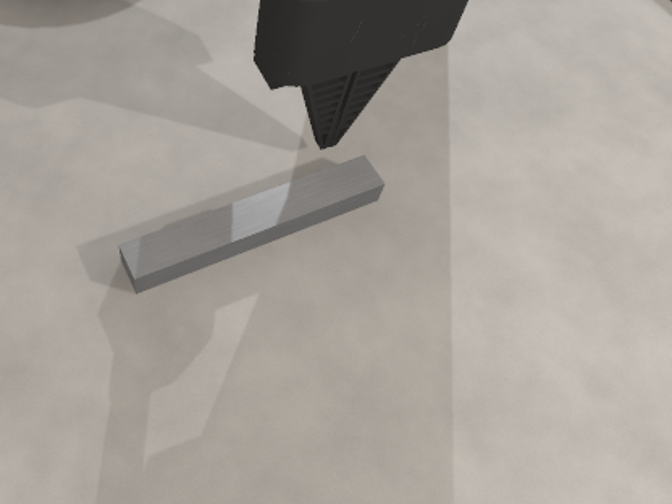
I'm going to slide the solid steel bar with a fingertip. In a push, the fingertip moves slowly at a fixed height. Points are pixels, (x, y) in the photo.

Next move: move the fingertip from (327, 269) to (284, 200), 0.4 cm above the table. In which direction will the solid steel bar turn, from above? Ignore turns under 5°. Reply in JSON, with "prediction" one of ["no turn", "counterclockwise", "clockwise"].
{"prediction": "counterclockwise"}
